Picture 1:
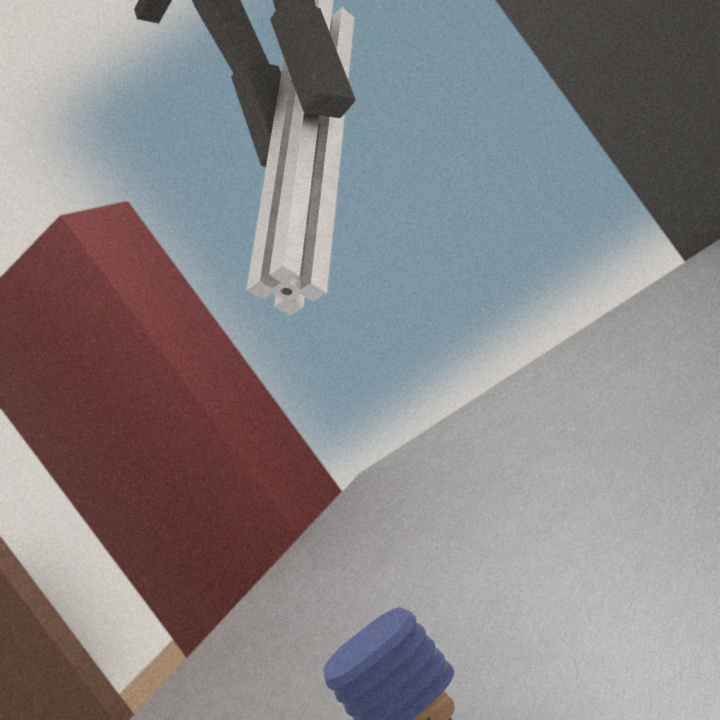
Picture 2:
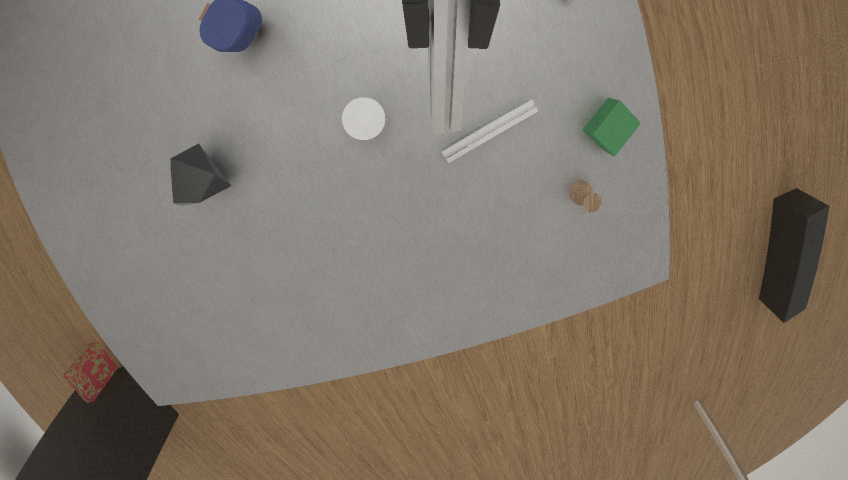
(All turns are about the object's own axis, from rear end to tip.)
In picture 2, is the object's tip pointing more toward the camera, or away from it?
away

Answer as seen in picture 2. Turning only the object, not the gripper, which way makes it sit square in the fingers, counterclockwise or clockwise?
clockwise

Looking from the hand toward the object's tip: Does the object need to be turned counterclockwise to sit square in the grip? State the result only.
no

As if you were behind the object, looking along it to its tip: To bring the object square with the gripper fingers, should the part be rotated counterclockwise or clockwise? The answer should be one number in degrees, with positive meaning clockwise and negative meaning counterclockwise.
11
